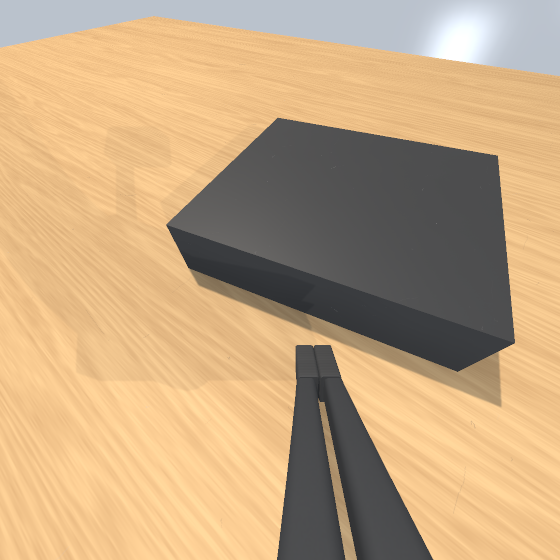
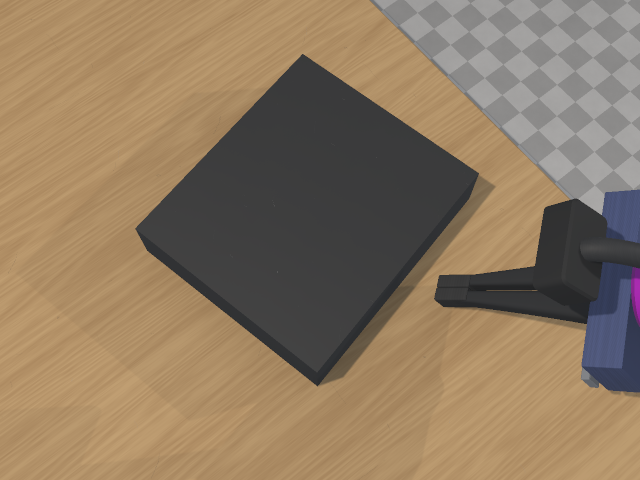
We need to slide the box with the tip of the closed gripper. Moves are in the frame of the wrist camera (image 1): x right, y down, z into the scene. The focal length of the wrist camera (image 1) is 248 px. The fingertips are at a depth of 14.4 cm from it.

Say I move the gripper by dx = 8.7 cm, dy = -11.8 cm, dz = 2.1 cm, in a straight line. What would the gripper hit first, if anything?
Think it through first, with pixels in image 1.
Path of the gripper's tip: (312, 356) to (439, 170)
Height above the table: 0.8 cm to 5.7 cm
After 2.4 cm, a finger hits the box at (352, 312).
Answer: The box

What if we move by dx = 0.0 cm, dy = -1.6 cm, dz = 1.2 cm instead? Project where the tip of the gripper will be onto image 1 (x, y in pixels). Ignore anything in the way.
(310, 324)

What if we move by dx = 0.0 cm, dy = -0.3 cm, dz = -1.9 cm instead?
(318, 361)

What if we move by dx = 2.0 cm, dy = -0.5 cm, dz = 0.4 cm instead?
(346, 346)

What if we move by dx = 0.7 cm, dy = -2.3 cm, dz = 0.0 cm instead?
(325, 317)
